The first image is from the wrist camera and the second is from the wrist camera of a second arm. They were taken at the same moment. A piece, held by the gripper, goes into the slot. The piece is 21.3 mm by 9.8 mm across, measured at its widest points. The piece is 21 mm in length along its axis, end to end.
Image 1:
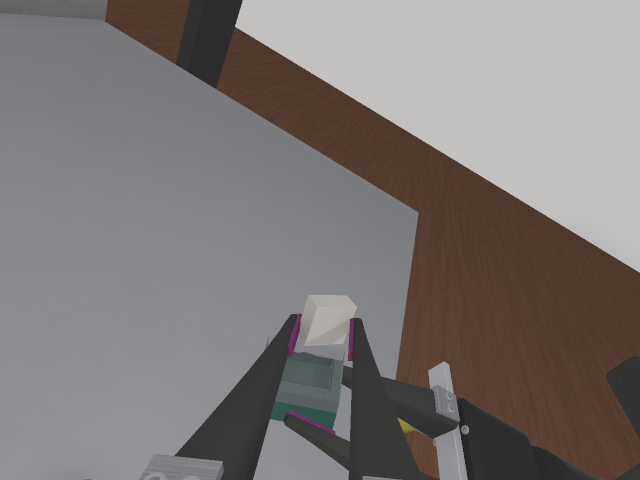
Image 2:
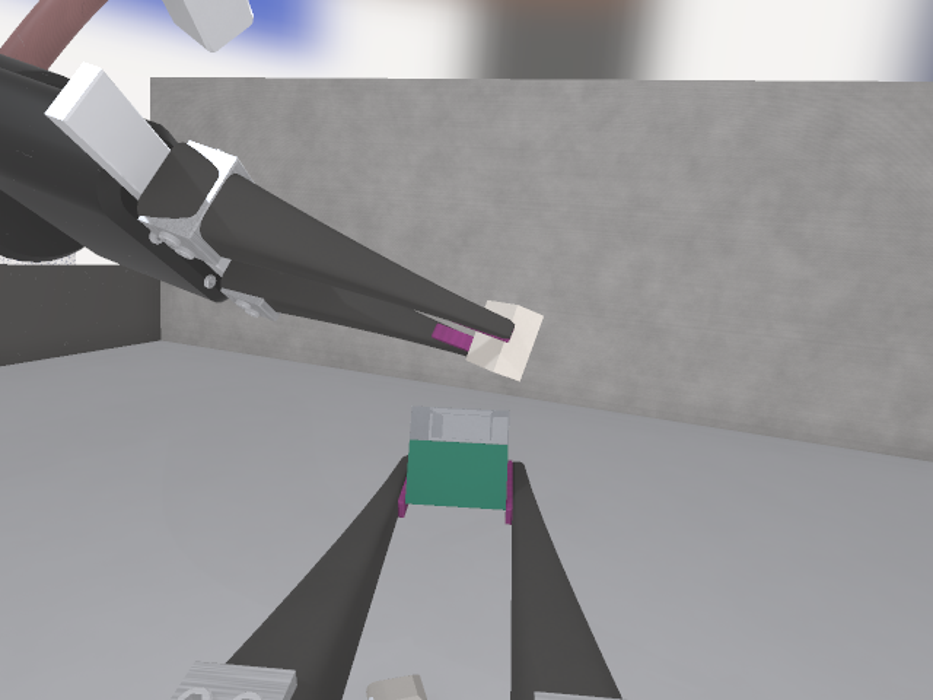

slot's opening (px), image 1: [301, 366]
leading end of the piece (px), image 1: [319, 338]
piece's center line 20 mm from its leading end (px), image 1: [332, 303]
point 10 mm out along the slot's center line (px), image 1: [303, 354]
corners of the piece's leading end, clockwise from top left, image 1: [296, 332], [334, 331], [343, 343], [304, 346]
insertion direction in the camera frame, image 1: [-0.10, 0.79, 0.61]
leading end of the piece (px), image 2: [491, 370]
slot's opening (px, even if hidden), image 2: [465, 412]
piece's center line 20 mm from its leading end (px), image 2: [512, 311]
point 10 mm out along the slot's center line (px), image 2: [466, 382]
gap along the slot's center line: 13 mm
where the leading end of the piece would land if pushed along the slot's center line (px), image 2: [489, 412]
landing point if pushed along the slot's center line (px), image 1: [317, 354]

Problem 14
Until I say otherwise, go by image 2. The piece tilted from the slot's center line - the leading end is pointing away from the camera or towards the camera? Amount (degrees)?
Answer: away, 10°

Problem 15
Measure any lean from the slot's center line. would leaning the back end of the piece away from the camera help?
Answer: yes

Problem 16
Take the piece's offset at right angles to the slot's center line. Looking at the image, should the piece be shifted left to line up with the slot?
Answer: Yes

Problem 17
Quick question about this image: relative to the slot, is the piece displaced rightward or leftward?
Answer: It's displaced rightward.

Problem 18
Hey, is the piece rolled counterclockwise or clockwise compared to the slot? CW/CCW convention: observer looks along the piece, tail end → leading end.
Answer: counterclockwise

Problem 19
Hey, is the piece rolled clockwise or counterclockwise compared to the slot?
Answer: counterclockwise

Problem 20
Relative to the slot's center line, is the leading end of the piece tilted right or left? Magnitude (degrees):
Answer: left, 17°

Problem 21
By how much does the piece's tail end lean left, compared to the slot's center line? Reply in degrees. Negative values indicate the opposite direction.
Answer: -17

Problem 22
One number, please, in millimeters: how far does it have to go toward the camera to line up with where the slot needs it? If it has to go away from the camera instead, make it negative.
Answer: -7 mm

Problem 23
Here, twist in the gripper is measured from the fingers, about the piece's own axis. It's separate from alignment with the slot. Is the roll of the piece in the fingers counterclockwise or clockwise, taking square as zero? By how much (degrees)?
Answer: counterclockwise, 32°
